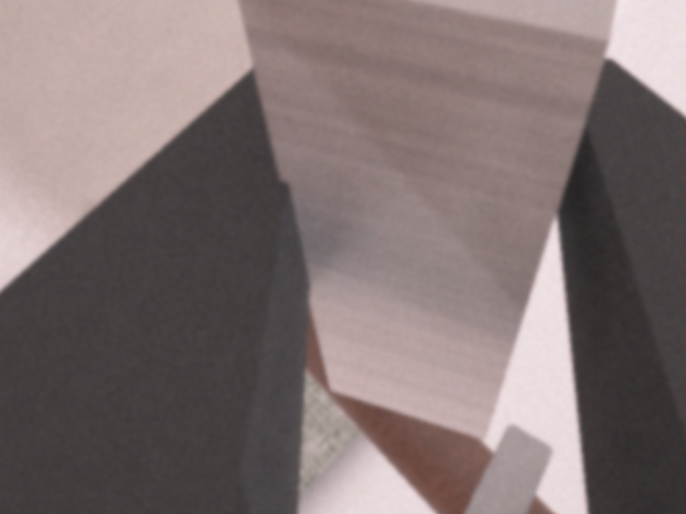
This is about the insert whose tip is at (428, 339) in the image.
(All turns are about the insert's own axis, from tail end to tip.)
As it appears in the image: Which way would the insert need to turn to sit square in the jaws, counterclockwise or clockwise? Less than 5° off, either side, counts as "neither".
counterclockwise

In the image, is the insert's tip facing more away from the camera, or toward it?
away

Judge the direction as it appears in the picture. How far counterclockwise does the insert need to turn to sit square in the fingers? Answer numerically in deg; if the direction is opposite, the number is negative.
17.3
